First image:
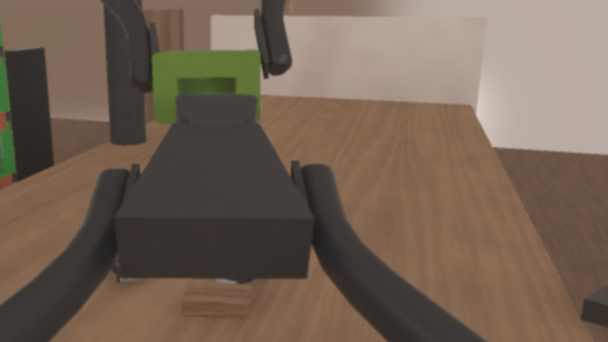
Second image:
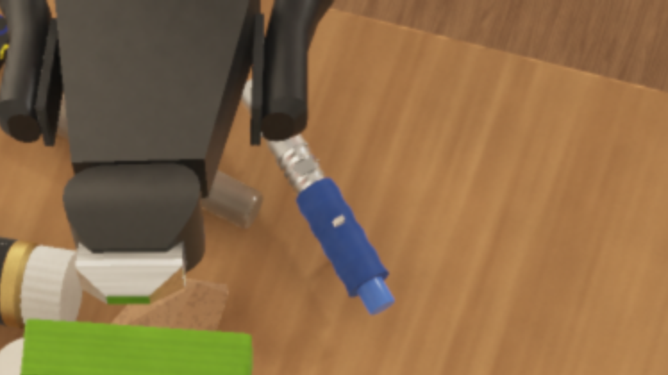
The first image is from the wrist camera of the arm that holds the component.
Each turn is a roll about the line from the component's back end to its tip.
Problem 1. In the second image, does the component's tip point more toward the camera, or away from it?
Toward
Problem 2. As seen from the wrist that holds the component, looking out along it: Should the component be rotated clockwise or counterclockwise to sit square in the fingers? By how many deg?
Counterclockwise, 2°
